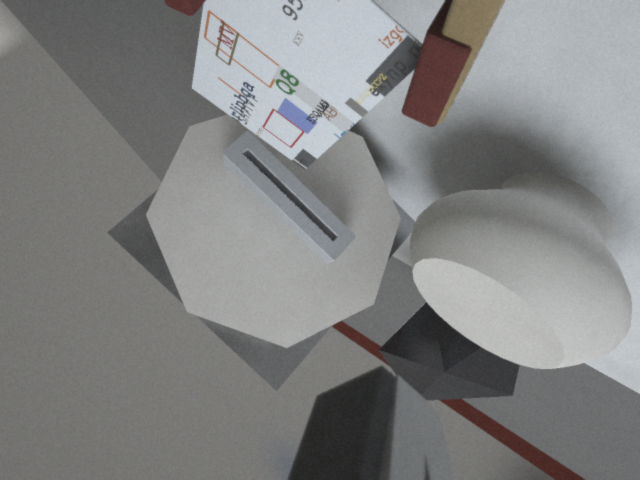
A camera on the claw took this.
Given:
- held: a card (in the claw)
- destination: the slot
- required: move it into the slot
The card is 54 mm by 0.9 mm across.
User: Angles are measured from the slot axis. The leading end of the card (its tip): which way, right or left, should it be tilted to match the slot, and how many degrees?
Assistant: Right, 7.8°
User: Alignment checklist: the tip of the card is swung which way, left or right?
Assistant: left
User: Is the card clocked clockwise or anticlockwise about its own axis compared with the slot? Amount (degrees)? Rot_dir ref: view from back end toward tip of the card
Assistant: 12.5° anticlockwise
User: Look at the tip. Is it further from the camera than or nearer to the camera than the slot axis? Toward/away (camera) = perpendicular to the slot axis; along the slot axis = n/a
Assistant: further
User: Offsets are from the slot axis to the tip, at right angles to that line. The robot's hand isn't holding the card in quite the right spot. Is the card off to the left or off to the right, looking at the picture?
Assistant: It's off to the left.
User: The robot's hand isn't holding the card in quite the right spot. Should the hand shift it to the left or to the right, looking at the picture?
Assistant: It should shift it to the right.
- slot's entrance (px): (290, 195)
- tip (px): (251, 129)
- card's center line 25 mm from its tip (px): (265, 101)
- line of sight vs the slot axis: 19.3°
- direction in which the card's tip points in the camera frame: [-0.36, 0.14, 0.92]
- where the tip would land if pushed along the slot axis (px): (248, 147)
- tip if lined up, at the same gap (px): (298, 182)
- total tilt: 7.8°
